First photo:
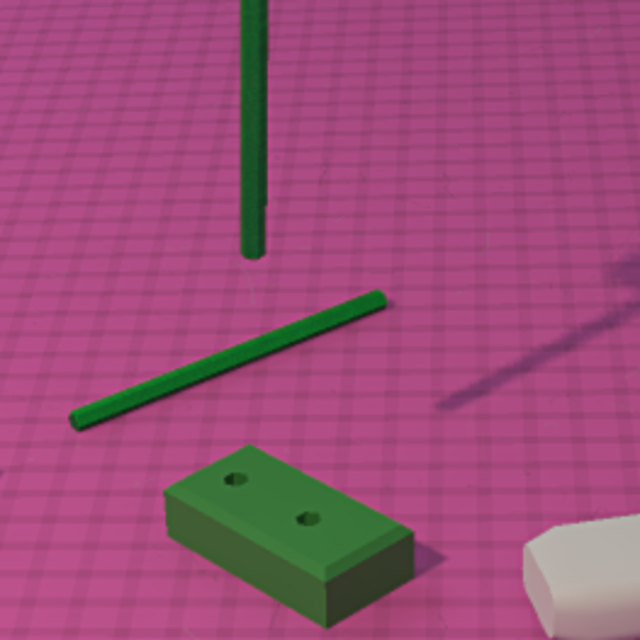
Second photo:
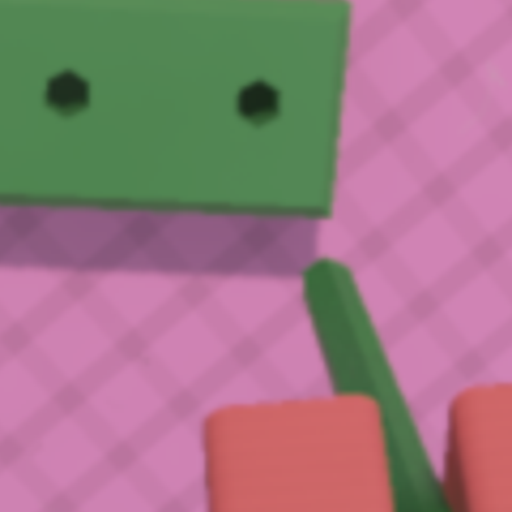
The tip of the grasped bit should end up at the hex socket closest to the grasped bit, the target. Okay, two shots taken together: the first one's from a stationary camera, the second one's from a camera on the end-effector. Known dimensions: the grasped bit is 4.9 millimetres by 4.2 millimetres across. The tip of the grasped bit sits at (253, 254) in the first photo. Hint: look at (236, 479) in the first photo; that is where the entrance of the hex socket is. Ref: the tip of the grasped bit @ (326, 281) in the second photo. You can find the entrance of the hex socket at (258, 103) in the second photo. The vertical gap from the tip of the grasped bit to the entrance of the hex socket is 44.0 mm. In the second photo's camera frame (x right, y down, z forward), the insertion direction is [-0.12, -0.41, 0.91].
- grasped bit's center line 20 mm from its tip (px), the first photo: (253, 153)
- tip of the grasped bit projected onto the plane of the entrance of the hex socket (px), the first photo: (263, 465)
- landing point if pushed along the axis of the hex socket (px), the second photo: (251, 170)
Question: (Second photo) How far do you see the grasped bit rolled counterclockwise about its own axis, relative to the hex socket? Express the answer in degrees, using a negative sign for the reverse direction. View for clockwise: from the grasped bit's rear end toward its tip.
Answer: +8
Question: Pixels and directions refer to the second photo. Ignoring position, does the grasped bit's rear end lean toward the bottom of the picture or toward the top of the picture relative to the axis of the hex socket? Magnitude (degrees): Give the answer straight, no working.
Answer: up, 1 deg
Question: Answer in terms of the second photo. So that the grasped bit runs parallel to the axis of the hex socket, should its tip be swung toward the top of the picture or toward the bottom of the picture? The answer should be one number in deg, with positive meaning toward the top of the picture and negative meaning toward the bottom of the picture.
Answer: +1
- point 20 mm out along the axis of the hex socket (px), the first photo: (230, 386)
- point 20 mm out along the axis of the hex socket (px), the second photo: (290, 144)
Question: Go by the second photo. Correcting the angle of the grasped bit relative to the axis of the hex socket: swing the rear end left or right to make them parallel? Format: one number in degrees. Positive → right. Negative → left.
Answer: +5
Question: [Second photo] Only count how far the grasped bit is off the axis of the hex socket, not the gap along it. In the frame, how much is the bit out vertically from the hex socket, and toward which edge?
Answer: 6.9 mm, toward the bottom edge
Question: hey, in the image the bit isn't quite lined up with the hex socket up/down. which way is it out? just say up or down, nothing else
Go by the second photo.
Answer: down
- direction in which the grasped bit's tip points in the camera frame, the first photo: [0.03, 0.72, 0.69]
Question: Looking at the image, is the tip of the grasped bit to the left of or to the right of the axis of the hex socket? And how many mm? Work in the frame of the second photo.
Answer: left, 0.7 mm
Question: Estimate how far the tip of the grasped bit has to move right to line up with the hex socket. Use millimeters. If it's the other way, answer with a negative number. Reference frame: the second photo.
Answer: +0.7
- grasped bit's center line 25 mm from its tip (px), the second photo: (355, 361)
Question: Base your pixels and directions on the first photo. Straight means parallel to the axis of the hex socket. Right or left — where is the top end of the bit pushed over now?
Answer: It is pushed over to the right.
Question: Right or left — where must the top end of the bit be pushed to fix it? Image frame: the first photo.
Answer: It must be pushed to the left.
